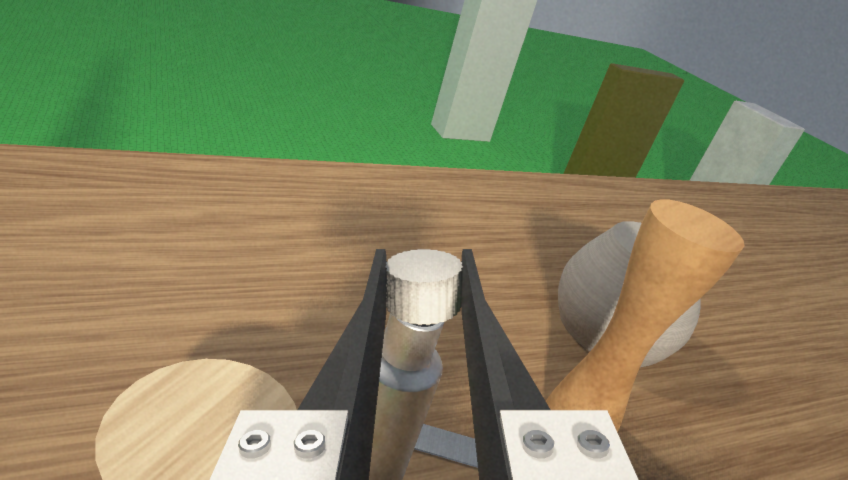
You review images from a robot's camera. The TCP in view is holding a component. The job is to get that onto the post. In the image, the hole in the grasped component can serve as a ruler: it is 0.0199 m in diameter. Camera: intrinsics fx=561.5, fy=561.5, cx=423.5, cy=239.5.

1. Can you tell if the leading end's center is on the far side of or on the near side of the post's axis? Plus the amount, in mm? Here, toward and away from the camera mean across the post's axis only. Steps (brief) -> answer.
Leading end at (424, 304), post at (419, 311)
Gap along the axis ≈ 13.2 mm
Pushed straight on, it lands at (414, 335)
Its miss has a component of 24.5 px to the near side
Scale that way ≈ 1.94 px/mm
Offset = 24.5 / 1.94 = 12.6 mm
Final answer: 12.6 mm to the near side
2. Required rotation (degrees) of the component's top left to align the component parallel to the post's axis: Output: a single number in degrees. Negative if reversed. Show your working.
Leading end at (424, 304)
10 mm back along its center line: (424, 276)
If it were straight, that would be at (432, 279)
The difference has a component of 8.8 px left
At about 3.29 px/mm, that's 8.8 / 3.29 = 2.7 mm
Its top leans asin(2.7 / 10) = 16° that way, so its leading end points right
Final answer: -16
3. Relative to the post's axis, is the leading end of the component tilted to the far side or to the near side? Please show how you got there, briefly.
Leading end at (424, 304)
10 mm back along its center line: (424, 276)
If it were straight, that would be at (432, 279)
The difference has a component of 2.3 px to the far side
At about 1.9 px/mm, that's 2.3 / 1.9 = 1.2 mm
Its top leans asin(1.2 / 10) = 7° that way, so its leading end points to the near side
Final answer: Near side
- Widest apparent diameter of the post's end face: 55 px
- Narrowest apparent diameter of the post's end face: 34 px
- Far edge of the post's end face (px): (424, 295)
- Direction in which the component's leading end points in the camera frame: [0.00, 0.92, 0.39]
